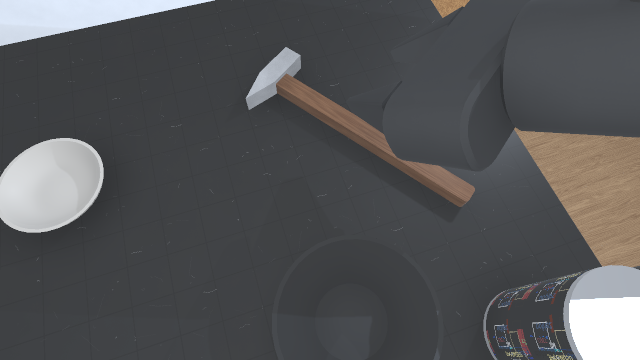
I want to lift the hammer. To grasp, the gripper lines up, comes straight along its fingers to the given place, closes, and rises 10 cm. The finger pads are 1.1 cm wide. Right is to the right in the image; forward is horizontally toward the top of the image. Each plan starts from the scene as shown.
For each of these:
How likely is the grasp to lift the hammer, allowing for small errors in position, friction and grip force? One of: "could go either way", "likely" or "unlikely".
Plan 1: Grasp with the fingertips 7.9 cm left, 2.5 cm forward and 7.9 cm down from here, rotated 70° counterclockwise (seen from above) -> unlikely
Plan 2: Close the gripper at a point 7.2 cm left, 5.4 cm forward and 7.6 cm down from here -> likely
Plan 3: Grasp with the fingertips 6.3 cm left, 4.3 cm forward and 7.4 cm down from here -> likely
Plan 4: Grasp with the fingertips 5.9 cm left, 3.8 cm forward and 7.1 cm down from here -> likely
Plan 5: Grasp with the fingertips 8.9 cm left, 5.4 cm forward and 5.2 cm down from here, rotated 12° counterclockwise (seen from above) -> unlikely
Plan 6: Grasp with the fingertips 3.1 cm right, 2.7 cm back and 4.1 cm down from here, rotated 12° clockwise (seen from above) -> unlikely
